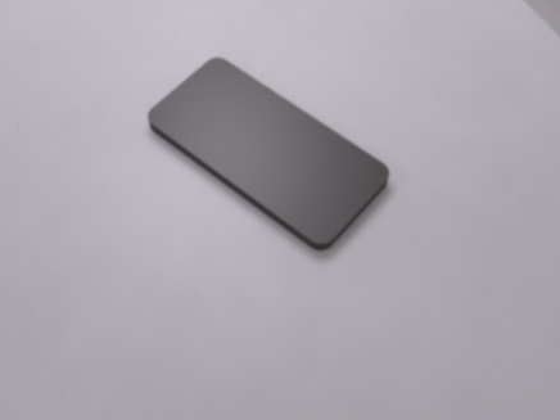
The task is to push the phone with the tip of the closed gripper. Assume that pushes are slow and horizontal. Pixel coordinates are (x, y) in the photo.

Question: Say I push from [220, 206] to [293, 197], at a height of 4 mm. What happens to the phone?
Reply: It slides, and turns counterclockwise by about 20° (seen from above).
